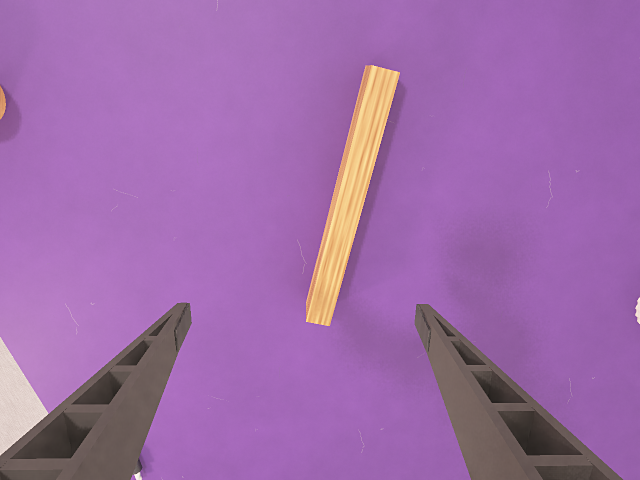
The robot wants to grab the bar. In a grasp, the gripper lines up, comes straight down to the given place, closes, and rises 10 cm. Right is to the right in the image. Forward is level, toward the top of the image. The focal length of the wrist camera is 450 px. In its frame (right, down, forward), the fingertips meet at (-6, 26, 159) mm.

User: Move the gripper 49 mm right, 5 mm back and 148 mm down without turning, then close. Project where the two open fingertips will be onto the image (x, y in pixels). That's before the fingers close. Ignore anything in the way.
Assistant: (319, 205) and (437, 207)

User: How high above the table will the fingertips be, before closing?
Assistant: 14 mm

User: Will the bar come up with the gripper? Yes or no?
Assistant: Yes

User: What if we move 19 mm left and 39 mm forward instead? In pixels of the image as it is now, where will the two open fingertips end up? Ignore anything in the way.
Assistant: (118, 206) and (366, 209)

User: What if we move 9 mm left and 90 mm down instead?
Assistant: (214, 228) and (362, 230)

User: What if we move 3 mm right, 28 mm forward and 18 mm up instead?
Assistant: (176, 257) and (444, 259)

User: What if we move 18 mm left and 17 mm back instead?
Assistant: (147, 355) and (364, 355)

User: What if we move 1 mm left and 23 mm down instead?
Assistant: (201, 284) and (398, 285)

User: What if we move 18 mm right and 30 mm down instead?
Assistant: (251, 275) and (440, 277)

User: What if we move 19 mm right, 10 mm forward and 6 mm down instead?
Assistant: (245, 279) and (465, 280)
